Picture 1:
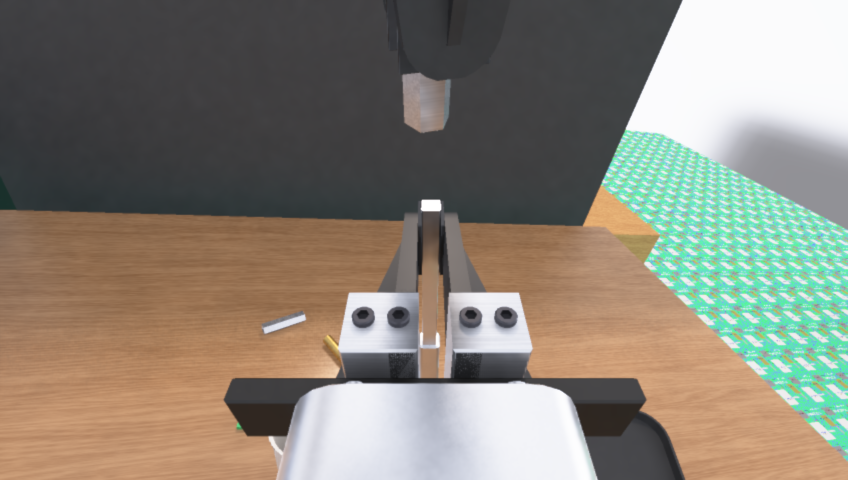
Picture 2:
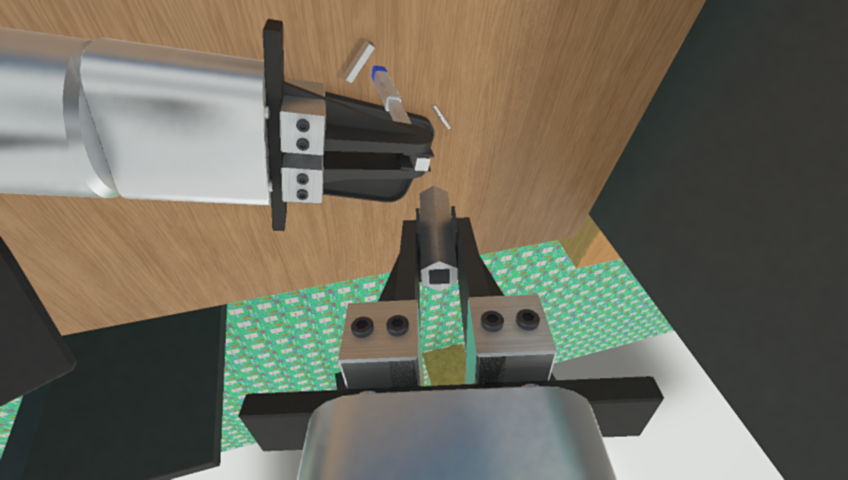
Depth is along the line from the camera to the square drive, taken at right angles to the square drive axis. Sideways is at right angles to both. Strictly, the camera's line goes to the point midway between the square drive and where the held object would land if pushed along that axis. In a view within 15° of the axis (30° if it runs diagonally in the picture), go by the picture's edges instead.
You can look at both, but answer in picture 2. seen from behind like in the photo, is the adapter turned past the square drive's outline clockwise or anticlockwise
anticlockwise
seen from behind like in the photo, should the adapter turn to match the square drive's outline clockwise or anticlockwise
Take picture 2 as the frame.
clockwise
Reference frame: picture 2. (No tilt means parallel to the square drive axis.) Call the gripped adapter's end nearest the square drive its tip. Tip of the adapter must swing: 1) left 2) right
1
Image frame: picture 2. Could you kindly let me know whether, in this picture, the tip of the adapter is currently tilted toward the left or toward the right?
The tip is tilted toward the right.
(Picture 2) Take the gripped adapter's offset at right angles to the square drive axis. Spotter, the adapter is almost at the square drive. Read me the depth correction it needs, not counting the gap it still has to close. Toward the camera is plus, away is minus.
-3.2 mm
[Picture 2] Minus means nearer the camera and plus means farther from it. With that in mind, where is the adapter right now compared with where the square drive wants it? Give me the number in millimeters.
-3.2 mm
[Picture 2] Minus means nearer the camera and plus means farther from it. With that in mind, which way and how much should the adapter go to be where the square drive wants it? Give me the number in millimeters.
+3.2 mm
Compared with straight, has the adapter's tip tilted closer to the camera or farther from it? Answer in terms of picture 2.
Farther from the camera.
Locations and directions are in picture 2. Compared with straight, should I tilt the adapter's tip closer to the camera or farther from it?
Closer to the camera.
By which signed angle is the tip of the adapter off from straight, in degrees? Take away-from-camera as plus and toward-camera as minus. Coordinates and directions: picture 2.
+7.3°
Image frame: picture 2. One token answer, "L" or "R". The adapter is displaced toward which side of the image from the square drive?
L
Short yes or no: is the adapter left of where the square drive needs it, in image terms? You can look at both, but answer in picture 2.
Yes
